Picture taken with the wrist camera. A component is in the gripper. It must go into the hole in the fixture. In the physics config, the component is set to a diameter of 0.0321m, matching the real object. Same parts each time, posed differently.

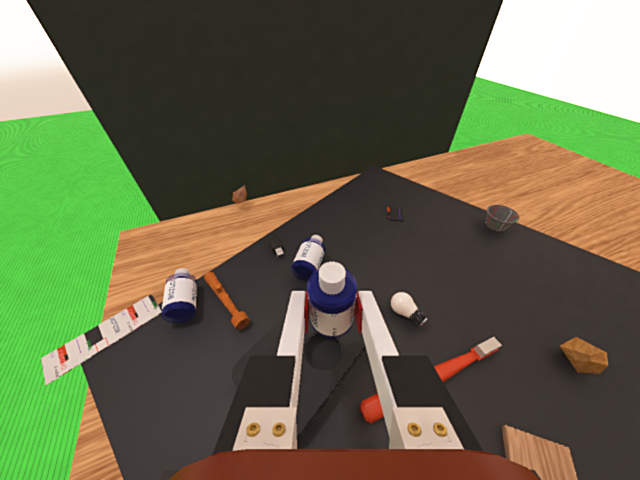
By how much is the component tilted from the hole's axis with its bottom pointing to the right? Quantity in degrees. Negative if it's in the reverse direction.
1

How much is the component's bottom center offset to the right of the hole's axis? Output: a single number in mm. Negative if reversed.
6.4

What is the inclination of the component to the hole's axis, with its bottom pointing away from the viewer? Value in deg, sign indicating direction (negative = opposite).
1

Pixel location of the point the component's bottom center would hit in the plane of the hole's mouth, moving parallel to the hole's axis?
(330, 349)

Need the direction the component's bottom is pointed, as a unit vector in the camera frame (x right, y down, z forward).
[0.03, 0.70, 0.72]

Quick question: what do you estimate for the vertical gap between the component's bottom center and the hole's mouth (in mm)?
59.1

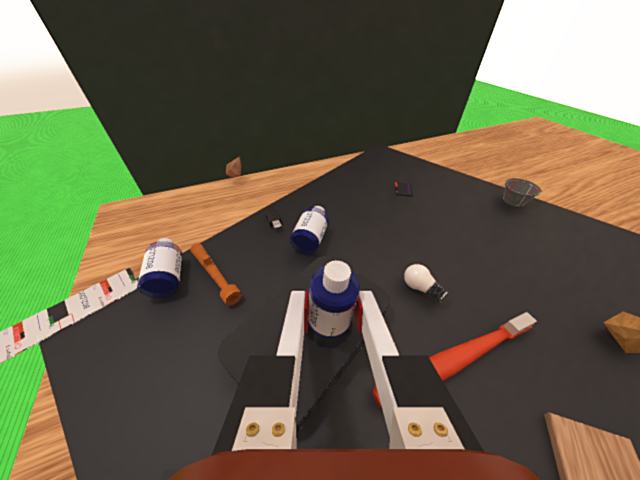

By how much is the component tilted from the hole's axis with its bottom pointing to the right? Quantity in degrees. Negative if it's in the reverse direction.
-4

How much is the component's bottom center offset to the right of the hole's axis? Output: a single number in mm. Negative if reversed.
0.0

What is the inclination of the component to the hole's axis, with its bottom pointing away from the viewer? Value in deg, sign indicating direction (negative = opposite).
0

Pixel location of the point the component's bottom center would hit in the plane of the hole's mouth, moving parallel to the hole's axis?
(328, 324)

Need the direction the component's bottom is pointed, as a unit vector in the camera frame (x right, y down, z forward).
[-0.07, 0.71, 0.70]

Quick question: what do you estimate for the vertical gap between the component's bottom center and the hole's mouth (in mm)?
7.6

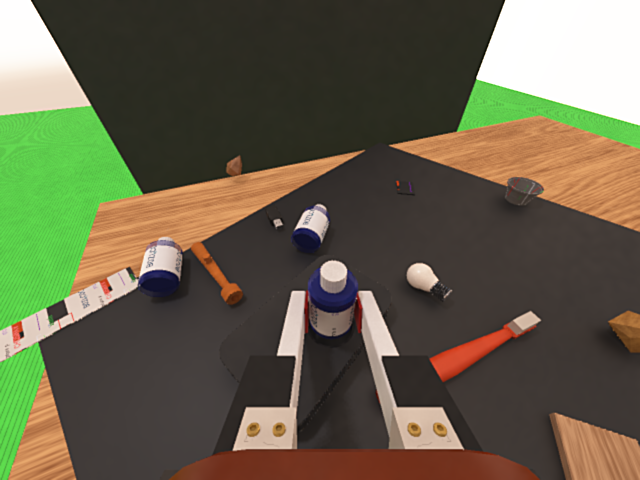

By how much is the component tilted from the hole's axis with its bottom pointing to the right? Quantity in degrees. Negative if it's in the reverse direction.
0

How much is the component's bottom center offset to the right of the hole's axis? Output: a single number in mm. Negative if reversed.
0.0

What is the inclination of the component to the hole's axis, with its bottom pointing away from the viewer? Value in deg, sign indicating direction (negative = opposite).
0

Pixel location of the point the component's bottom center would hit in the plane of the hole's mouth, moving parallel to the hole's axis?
(330, 323)

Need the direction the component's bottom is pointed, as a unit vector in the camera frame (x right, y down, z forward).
[0.00, 0.71, 0.70]

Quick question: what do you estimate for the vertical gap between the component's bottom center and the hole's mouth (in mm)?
5.3

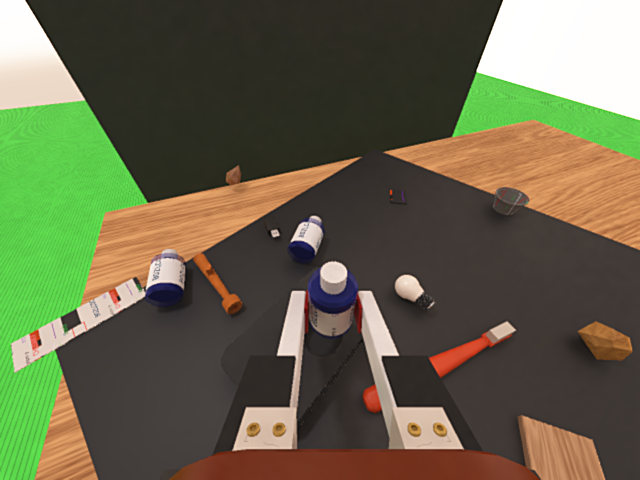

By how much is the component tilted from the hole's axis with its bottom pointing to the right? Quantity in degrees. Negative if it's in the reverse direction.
0

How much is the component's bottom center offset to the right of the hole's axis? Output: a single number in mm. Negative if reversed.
6.2

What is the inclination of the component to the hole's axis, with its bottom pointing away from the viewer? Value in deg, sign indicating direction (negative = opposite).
0

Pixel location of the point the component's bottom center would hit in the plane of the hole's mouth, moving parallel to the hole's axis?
(329, 335)

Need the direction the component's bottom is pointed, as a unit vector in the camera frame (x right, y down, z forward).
[0.00, 0.70, 0.72]

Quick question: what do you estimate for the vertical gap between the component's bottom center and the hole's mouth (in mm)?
28.8

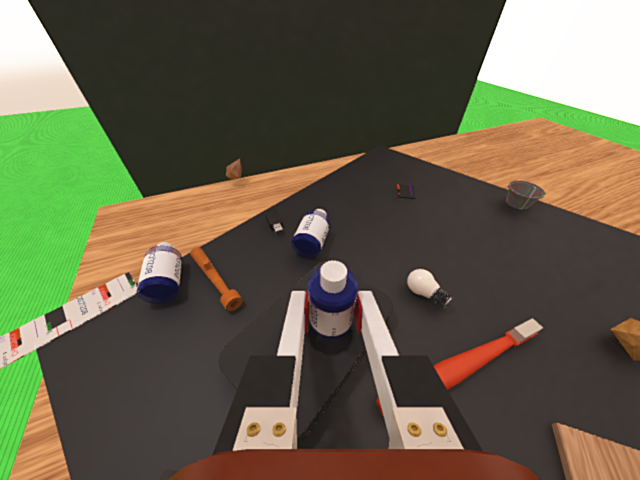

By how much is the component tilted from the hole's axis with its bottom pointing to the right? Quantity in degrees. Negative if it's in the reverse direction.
0

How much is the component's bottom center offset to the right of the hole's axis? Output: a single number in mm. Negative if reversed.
-0.6

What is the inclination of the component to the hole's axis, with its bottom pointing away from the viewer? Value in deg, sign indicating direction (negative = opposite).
0

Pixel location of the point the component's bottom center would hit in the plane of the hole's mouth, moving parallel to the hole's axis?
(330, 325)

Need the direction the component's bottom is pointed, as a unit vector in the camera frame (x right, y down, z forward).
[0.00, 0.71, 0.70]

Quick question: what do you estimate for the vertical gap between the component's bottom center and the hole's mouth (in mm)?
8.1

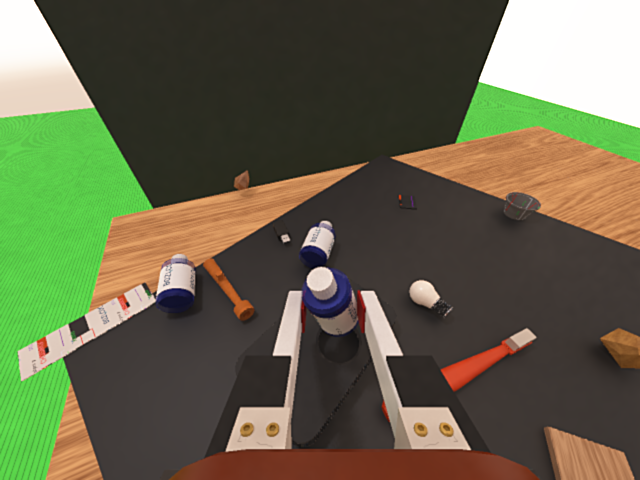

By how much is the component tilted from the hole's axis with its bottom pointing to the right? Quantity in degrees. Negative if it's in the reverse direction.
13

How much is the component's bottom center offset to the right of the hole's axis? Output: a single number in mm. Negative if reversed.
-1.5

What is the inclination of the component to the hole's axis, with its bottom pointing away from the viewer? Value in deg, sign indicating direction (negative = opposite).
9

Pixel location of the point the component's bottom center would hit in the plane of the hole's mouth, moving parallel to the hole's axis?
(337, 333)

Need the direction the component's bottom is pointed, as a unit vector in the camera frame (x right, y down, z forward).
[0.25, 0.60, 0.76]

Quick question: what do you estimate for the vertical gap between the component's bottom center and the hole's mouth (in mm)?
28.1
